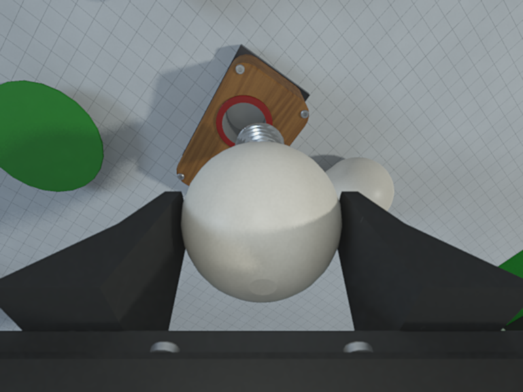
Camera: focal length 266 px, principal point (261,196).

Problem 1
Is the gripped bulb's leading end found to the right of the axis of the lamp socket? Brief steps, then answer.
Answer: Leading end at (259,144), lamp socket at (244,125)
Gap along the axis ≈ 27.0 mm
Pushed straight in, it lands at (260,126)
Its miss has a component of 15.8 px to the right
Scale that way ≈ 1.63 px/mm
Offset = 15.8 / 1.63 = 9.7 mm
Final answer: Yes
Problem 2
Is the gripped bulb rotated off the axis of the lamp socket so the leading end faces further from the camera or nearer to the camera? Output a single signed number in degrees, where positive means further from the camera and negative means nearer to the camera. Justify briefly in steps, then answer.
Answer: If it were straight, the gripped bulb would be seen about 24° from end-on
It's seen about 27° from end-on
Its rear end leans 27 - 24 = 3° further from the camera, so its leading end points nearer to the camera
Final answer: -3
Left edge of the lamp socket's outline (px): (222,123)
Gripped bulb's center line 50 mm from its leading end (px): (261,204)
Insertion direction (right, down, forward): [0.00, -0.57, 0.82]
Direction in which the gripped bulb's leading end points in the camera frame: [-0.01, -0.61, 0.79]
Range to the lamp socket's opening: 16.9 cm
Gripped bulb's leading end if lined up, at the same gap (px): (241,143)
